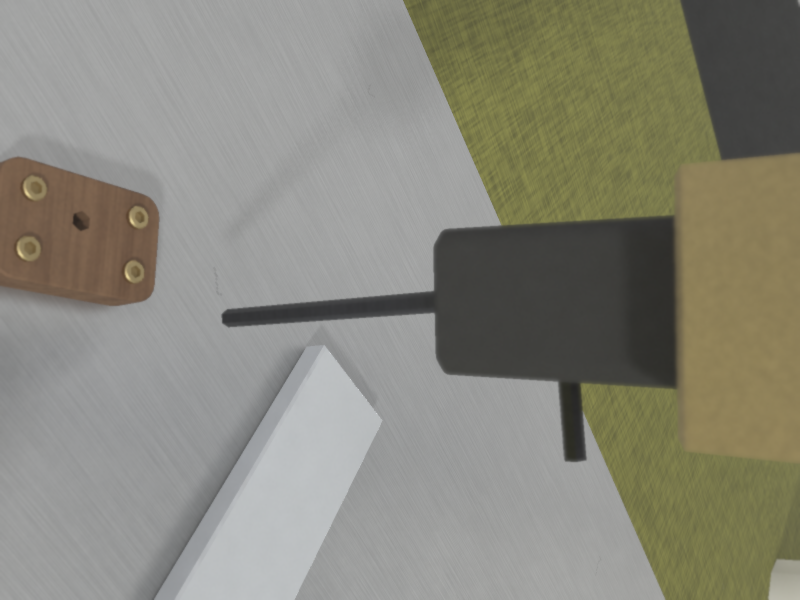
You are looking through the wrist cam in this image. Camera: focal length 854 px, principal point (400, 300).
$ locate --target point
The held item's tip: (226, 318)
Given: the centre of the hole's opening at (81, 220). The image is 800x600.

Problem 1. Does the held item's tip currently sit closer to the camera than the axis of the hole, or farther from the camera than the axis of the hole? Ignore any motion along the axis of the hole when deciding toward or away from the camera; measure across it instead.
farther
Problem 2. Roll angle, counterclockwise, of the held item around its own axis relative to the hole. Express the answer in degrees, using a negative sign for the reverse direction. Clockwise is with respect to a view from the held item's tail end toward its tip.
12
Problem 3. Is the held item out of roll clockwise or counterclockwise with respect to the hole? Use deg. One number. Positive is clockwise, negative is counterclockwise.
-12
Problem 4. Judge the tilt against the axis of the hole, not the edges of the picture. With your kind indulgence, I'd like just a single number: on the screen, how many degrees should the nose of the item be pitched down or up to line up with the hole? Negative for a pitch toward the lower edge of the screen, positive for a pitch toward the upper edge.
-3°
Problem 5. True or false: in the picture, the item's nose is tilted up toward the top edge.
True
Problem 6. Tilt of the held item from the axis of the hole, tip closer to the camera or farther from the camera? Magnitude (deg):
closer, 1°
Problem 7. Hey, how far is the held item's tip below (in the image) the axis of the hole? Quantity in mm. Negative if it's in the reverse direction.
22.1
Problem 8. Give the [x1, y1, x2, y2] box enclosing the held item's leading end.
[220, 309, 233, 326]
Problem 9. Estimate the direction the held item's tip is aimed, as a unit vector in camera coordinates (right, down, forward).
[-0.81, 0.07, 0.58]
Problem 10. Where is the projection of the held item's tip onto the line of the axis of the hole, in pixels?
(135, 205)
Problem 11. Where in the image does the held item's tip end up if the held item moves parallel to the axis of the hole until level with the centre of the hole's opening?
(171, 326)
